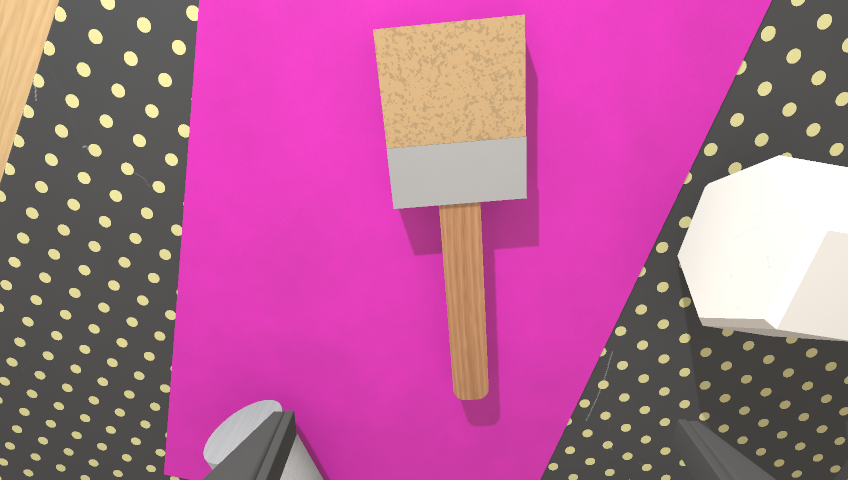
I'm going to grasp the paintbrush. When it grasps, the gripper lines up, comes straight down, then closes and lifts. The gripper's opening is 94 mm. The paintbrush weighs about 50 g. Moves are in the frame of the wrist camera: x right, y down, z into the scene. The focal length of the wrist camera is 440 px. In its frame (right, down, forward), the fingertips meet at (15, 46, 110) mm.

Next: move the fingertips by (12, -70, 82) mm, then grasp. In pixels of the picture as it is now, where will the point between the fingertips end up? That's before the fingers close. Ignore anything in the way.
(486, 185)

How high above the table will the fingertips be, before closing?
8 mm

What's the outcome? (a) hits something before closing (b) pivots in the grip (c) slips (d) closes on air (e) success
e
